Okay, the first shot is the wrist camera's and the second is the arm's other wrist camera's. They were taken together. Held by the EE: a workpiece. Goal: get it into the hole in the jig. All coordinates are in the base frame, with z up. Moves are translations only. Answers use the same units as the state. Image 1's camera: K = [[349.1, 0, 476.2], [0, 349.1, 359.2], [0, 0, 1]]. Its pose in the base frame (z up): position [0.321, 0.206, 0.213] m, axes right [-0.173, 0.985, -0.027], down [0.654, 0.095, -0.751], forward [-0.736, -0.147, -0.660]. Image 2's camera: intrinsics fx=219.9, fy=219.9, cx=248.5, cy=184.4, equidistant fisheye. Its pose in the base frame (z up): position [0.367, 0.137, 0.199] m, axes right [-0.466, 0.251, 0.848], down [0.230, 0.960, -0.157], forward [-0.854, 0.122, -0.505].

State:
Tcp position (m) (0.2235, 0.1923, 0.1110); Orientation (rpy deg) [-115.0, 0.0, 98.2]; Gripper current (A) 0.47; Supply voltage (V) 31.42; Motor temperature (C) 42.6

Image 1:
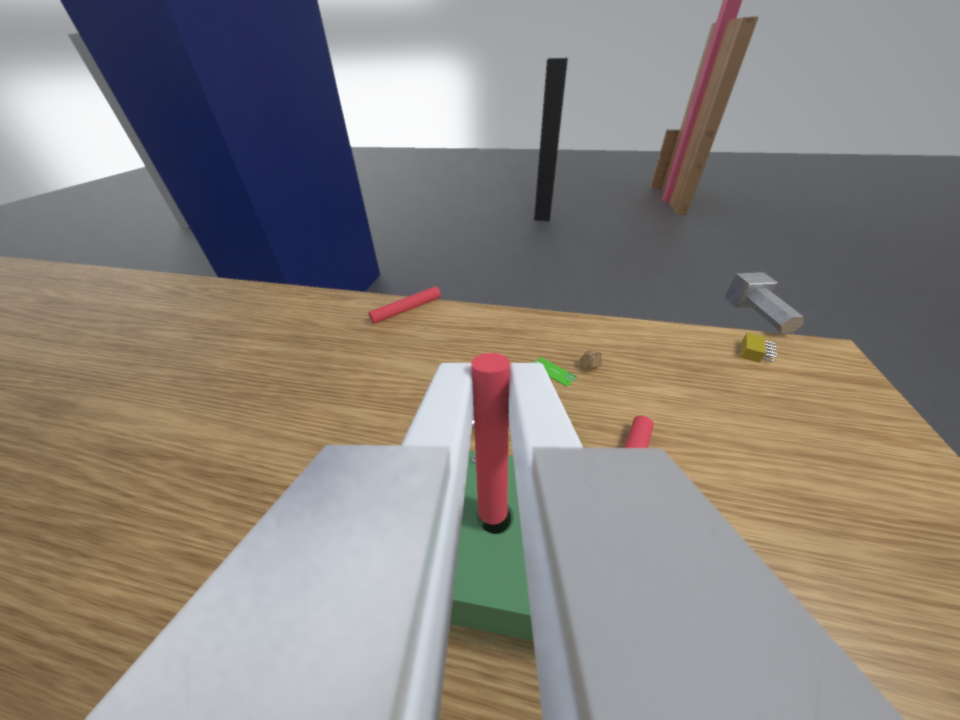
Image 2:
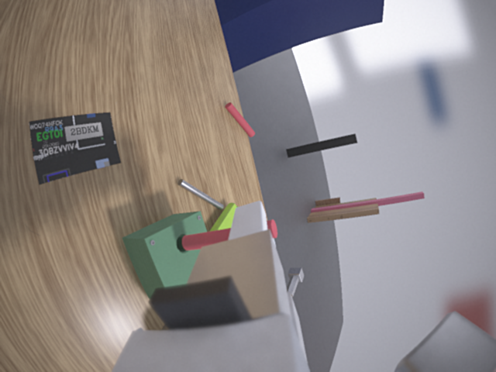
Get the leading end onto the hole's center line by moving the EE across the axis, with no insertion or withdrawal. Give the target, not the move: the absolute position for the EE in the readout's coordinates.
(0.2233, 0.1934, 0.1110)
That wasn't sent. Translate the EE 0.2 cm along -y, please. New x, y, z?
(0.2235, 0.1903, 0.1110)
